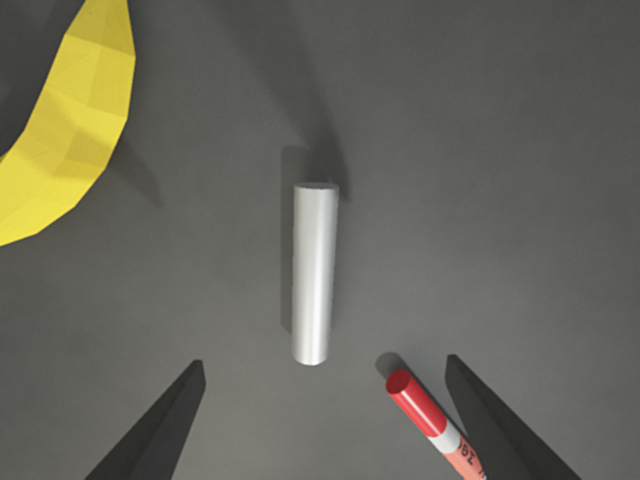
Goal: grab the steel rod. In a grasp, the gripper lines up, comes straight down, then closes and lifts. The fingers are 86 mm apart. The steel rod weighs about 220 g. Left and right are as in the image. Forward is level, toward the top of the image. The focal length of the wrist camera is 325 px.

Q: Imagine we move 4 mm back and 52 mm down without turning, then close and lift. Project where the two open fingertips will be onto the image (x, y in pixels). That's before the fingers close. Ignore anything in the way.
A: [240, 306] and [408, 302]

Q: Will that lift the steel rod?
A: Yes

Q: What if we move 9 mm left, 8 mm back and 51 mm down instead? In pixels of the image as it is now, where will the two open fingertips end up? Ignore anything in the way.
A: [222, 314] and [389, 310]

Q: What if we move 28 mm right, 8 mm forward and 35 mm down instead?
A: [290, 303] and [481, 299]

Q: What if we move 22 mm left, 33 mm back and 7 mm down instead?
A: [165, 425] and [375, 421]

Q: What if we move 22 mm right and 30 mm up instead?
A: [249, 450] and [568, 443]
